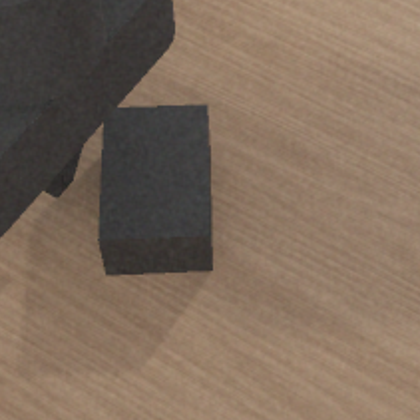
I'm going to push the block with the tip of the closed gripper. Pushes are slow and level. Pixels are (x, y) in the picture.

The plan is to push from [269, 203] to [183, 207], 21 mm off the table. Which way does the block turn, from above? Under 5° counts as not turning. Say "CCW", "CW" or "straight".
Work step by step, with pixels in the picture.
In the picture, it goes mostly left.
The center of mass is at [157, 188]. Projected to the push's height, it's at [156, 177].
The push's line passes below the center of mass.
Pushing left, below the center of mass, turns it clockwise.
Answer: CW
